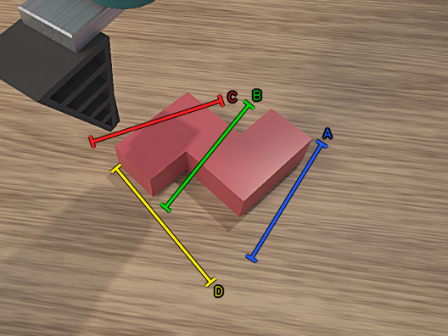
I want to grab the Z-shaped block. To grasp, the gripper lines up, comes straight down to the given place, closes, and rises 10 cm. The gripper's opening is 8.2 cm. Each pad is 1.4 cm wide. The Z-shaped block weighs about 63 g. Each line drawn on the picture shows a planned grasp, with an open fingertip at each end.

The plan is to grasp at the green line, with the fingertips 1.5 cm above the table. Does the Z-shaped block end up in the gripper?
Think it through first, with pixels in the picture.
Open fingertips: (165, 207) and (248, 104)
Way in: clear.
The fingers overlap it by 0.4 cm from their tips.
Width at the pads: 3.1 cm
Once gripped, the pads press on it about 10° from head-on.
Weight: about 63 g
Center of mass: (212, 152), 0.1 cm horizontally from the middle of where it's gripped
The pads can hold that.
Answer: Yes.
